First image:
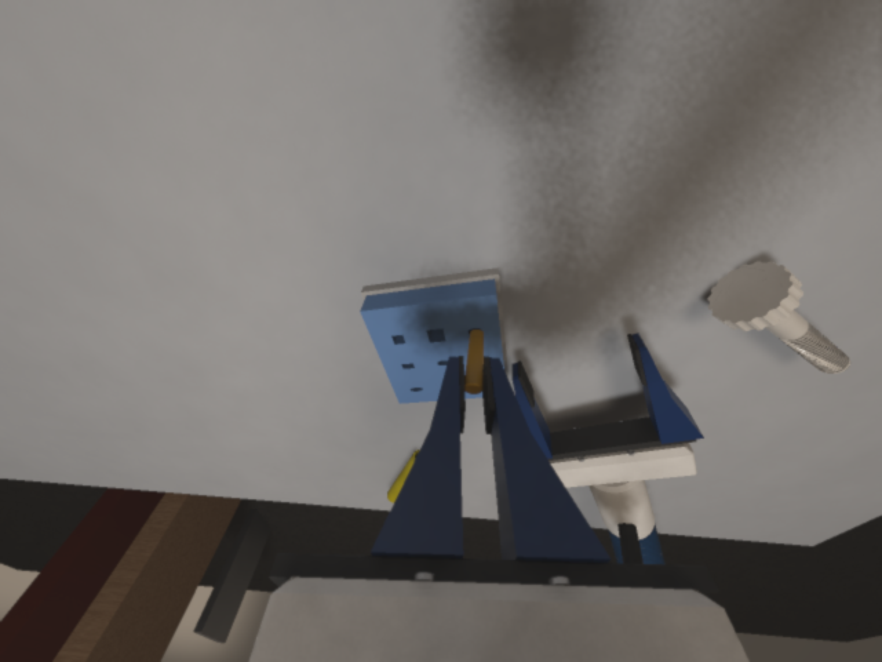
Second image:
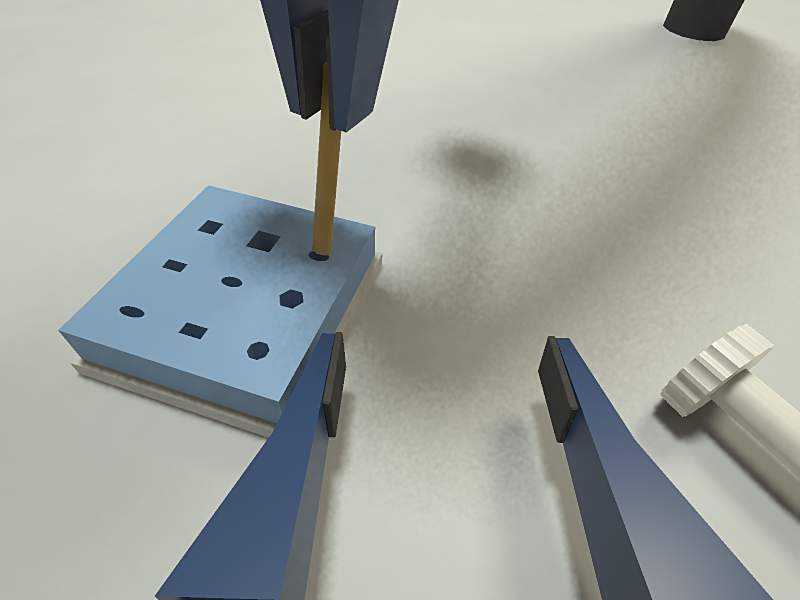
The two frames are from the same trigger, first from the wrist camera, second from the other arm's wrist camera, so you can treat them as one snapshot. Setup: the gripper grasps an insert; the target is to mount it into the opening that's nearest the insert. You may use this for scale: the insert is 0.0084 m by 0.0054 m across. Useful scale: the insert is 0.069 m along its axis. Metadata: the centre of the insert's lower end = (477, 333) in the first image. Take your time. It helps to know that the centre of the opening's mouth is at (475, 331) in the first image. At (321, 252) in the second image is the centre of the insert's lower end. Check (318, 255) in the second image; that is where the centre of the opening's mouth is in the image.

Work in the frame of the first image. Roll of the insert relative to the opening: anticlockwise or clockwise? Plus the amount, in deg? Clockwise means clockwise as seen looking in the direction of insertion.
clockwise, 11°
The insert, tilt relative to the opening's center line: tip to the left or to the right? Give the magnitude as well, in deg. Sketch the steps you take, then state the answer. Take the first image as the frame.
Tip at (477, 333)
50 mm back along its center line: (474, 369)
If it were straight, that would be at (479, 397)
The difference has a component of 4.1 px to the left
At about 2.05 px/mm, that's 4.1 / 2.05 = 2.0 mm
Its back end leans asin(2.0 / 50) = 2° that way, so its tip points to the right
=> right, 2°
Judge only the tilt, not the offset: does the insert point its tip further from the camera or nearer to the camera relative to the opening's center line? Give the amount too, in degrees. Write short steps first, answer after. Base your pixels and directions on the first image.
If it were straight, the insert would be seen about 41° from end-on
It's seen about 21° from end-on
Its back end leans 41 - 21 = 20° nearer to the camera, so its tip points further from the camera
=> further, 20°
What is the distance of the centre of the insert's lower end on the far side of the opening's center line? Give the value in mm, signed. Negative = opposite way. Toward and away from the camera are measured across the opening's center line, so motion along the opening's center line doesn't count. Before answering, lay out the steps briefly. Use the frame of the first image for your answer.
The first image: tip at (477, 333), opening at (475, 331)
The second image: tip at (321, 252), opening at (318, 255)
Let g be the gap along the axis, d the offset away from the first image's camera, and s the offset to the right in the first image
s ≈ 1.1 mm
In the first image it looks 0.9 mm out along the axis: 0.65 g + 0.76 d = 0.9
In the second image it looks 1.2 mm out along the axis: 0.73 g - 0.57 d - 0.38 s = 1.2
Solving: g = 1.9 mm, d = -0.4 mm
=> -0.4
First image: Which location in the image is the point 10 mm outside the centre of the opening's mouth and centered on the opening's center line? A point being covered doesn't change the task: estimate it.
(475, 342)
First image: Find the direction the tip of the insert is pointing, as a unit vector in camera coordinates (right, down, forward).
[0.13, -0.35, 0.93]
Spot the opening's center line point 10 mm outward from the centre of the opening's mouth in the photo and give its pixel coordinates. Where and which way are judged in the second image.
(316, 237)
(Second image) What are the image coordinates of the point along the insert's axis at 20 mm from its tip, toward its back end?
(324, 204)
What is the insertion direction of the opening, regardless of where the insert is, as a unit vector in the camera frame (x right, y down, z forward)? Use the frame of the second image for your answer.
[-0.06, 0.66, 0.75]
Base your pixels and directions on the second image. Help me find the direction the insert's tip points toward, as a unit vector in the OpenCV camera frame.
[-0.15, 0.86, 0.48]
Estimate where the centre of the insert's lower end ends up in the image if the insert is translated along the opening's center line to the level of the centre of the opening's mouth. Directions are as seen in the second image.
(321, 256)
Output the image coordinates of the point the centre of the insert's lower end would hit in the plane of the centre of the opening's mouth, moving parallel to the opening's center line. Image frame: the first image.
(477, 331)
